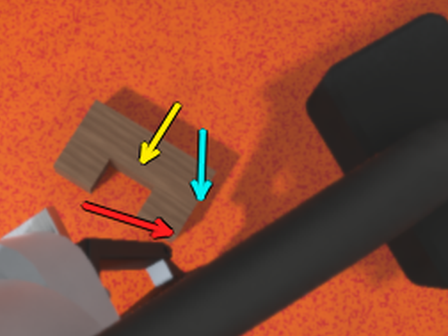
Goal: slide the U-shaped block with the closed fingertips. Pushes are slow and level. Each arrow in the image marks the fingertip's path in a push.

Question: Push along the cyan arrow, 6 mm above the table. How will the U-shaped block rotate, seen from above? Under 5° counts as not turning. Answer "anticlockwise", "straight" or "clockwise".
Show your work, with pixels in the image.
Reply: The push goes from (202, 131) to (200, 197).
In the image, it goes mostly down.
The center of mass is at (136, 168).
The push's line passes right of the center of mass.
Pushing down, right of the center of mass, turns it clockwise.
Answer: clockwise
